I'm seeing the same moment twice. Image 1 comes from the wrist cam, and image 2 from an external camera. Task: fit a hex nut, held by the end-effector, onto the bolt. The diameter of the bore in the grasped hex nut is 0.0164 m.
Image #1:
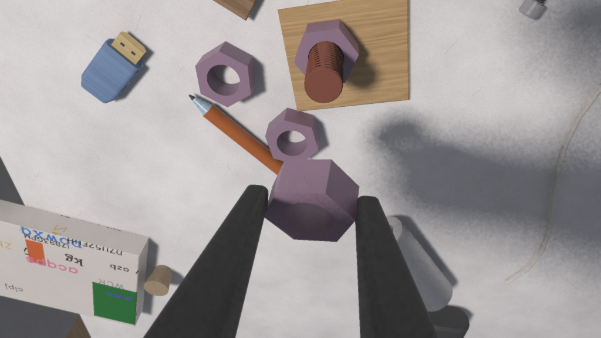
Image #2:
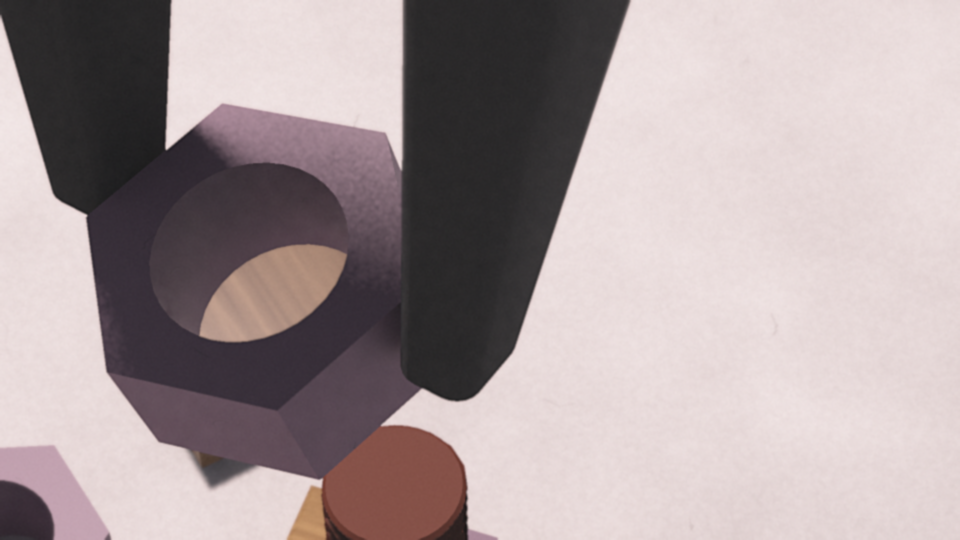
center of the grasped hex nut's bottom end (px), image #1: (315, 185)
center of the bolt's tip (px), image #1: (323, 86)
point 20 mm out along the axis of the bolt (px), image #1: (320, 111)
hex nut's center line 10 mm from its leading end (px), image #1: (310, 209)
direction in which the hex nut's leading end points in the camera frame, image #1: [0.18, -0.75, 0.64]
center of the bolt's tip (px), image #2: (394, 483)
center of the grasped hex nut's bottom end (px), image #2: (292, 328)
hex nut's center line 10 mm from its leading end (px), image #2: (260, 271)
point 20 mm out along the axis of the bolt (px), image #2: (387, 376)
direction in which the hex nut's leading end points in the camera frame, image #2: [0.18, 0.48, 0.86]
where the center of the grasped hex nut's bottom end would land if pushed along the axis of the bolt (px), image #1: (321, 116)
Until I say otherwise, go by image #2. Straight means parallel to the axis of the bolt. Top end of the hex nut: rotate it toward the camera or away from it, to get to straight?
Away
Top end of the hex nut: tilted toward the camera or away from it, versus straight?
Toward
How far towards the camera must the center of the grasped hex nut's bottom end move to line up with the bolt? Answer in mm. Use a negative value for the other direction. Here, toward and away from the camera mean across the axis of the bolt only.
-11.2
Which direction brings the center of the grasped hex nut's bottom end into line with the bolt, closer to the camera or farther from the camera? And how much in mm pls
farther, 11.2 mm
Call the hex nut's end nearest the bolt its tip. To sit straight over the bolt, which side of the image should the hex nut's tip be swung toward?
Left
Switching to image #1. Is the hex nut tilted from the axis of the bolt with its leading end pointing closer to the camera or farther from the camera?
closer
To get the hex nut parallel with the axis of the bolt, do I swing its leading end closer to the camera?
no
